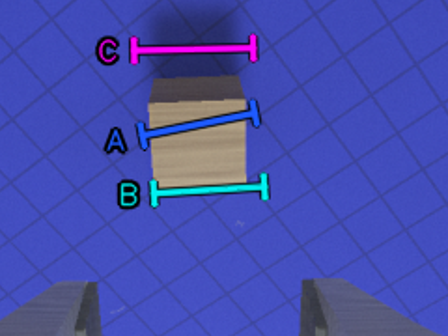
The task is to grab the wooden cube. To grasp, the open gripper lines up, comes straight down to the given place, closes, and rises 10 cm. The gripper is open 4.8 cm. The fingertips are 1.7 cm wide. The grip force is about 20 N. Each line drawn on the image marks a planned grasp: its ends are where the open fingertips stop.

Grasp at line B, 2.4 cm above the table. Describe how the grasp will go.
It's held firmly, and lifts cleanly.
